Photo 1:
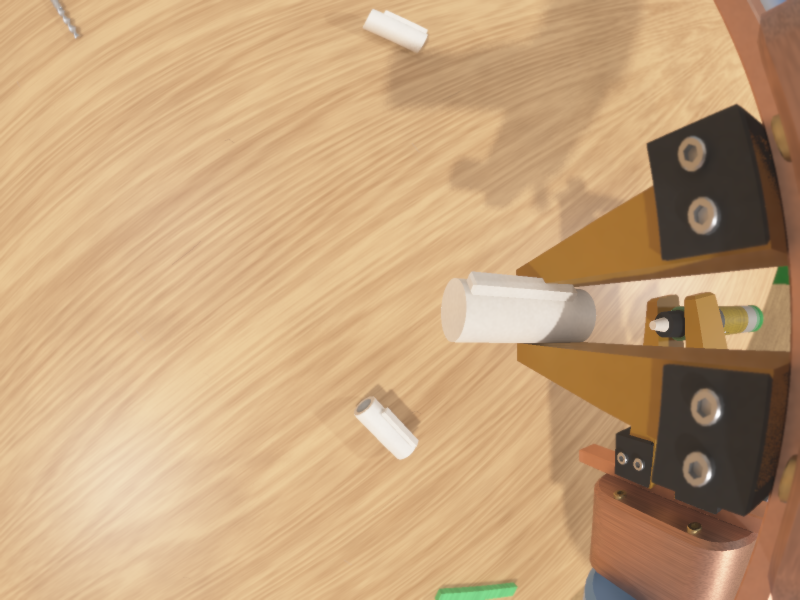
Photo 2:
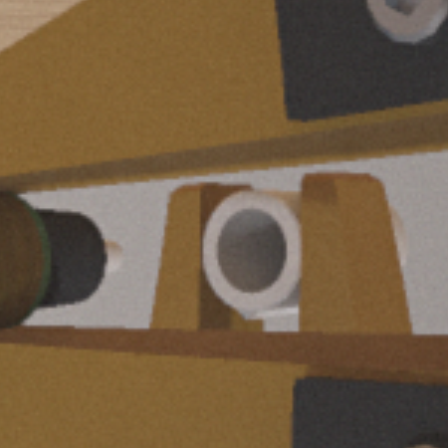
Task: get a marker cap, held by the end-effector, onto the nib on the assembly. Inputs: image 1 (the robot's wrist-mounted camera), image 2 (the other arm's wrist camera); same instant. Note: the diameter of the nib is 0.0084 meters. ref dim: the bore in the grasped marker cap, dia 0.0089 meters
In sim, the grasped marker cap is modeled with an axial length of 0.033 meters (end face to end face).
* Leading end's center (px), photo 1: x=578, y=316
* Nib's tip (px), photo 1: x=652, y=325
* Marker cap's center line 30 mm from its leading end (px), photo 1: x=467, y=310
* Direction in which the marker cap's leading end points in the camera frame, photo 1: [0.96, 0.05, 0.26]
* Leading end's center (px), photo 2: x=251, y=250
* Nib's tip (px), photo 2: x=112, y=256
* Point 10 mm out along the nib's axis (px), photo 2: x=175, y=254
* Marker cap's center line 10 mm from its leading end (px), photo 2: x=290, y=249
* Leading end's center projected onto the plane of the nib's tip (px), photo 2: x=84, y=256
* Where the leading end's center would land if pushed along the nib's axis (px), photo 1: x=652, y=314

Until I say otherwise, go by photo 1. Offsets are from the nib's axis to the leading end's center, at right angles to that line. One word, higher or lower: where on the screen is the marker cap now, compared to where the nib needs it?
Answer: higher

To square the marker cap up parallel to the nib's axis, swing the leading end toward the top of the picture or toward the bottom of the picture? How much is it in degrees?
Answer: Up, 3 deg
